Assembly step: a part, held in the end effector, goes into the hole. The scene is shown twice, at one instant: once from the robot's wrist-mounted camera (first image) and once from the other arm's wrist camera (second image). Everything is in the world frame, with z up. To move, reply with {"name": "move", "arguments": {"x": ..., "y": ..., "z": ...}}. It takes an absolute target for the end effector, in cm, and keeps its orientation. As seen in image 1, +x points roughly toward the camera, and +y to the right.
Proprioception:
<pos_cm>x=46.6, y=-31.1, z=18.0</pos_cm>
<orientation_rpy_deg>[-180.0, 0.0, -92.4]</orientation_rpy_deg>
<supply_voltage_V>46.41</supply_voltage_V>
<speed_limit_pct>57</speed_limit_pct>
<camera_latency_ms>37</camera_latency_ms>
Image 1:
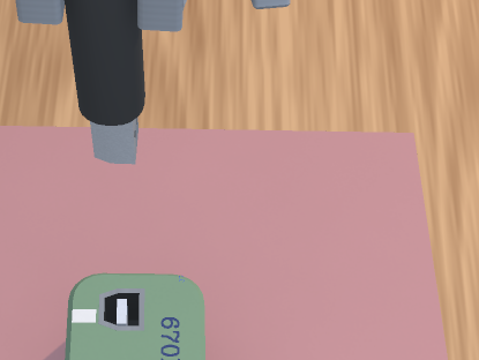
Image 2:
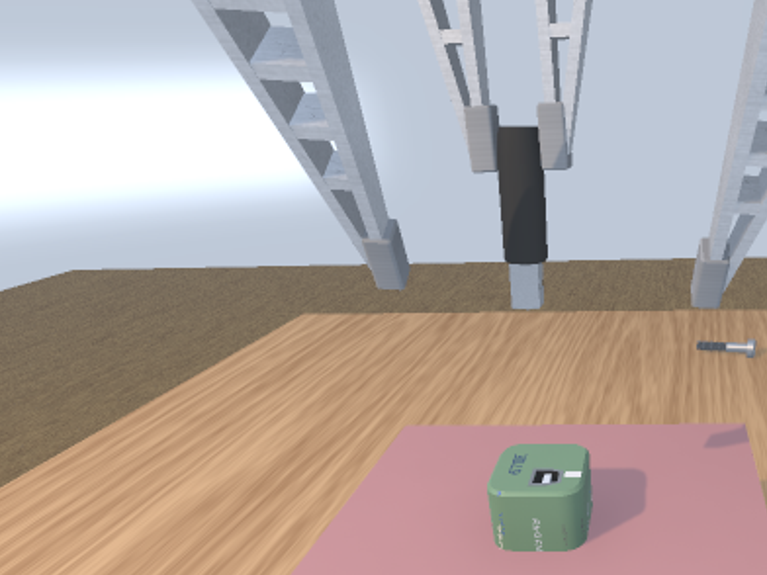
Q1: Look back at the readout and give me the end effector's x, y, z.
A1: x=46.6, y=-31.1, z=18.0
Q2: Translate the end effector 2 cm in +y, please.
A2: {"name": "move", "arguments": {"x": 46.6, "y": -29.1, "z": 18.0}}
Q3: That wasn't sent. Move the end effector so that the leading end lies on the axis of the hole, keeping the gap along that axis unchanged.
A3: {"name": "move", "arguments": {"x": 46.8, "y": -31.1, "z": 18.0}}
